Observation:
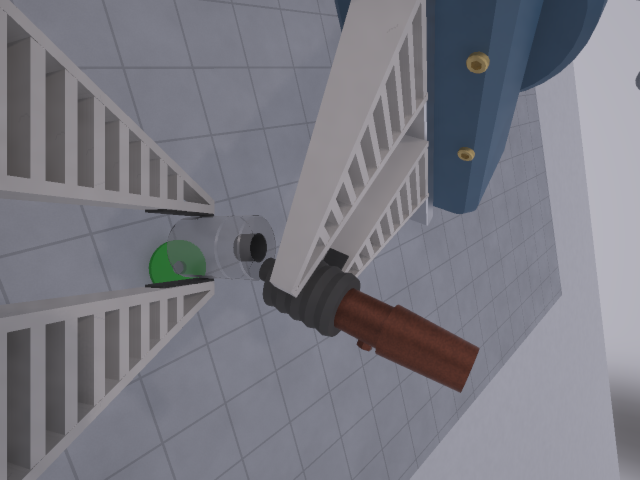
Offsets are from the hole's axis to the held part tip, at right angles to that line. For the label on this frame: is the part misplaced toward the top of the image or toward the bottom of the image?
Bottom
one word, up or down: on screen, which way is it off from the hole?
down
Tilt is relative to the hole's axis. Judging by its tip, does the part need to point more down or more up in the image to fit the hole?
down
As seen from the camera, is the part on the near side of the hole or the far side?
far
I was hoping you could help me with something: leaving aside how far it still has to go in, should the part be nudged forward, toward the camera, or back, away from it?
forward
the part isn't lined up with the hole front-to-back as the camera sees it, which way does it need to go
forward, toward the camera
